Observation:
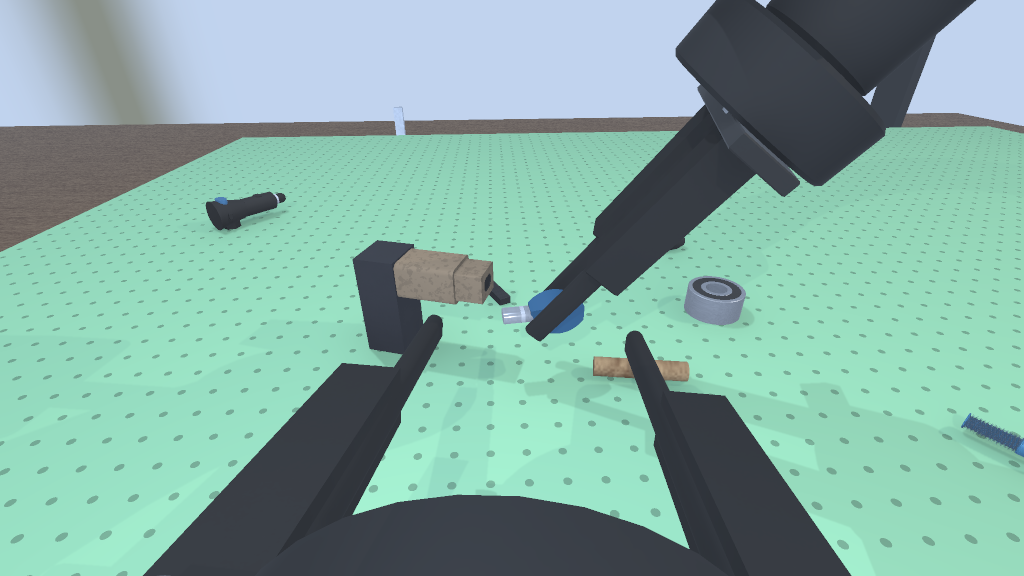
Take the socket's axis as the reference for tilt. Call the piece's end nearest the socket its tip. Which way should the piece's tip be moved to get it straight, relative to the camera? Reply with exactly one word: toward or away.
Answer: away
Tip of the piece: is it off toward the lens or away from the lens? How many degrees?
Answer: Toward the lens, 20.5°
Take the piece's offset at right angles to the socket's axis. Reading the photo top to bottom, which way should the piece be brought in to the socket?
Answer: Toward the top
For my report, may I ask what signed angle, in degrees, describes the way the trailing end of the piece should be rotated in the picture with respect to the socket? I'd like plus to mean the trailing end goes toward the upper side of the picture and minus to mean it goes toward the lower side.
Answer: -12.7°
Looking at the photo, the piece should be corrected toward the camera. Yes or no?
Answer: No
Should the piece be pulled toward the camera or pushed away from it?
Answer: pushed
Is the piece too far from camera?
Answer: No
